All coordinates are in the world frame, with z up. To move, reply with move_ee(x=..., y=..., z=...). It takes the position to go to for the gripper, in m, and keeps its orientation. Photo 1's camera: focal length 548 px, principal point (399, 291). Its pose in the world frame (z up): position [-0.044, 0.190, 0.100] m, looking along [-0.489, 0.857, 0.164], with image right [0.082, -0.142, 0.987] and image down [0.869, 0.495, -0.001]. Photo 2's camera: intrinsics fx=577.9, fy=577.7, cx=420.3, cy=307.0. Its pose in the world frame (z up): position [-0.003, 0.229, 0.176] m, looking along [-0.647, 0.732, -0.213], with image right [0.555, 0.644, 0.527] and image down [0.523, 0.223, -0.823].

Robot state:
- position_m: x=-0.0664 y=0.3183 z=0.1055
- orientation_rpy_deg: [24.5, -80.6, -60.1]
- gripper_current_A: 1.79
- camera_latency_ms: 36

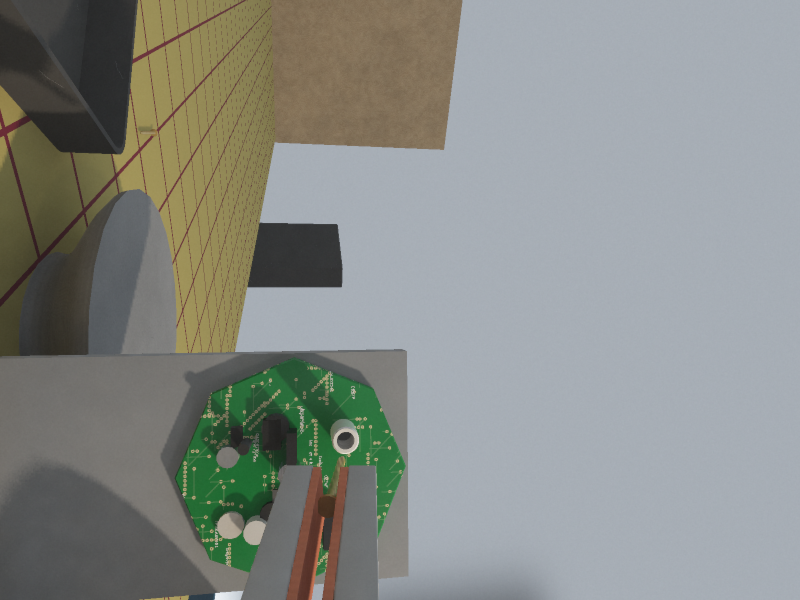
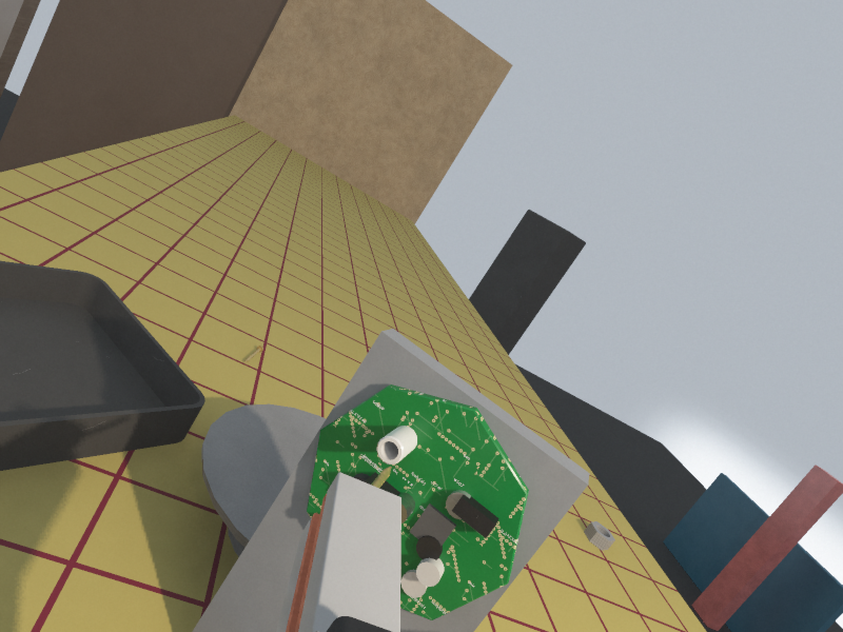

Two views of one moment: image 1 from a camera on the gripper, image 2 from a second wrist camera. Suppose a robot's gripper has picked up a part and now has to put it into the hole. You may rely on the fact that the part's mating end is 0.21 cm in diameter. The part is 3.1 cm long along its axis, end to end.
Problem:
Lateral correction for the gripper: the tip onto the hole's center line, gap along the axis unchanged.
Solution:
move_ee(x=-0.0692, y=0.3168, z=0.1065)

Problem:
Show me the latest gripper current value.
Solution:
1.79 A
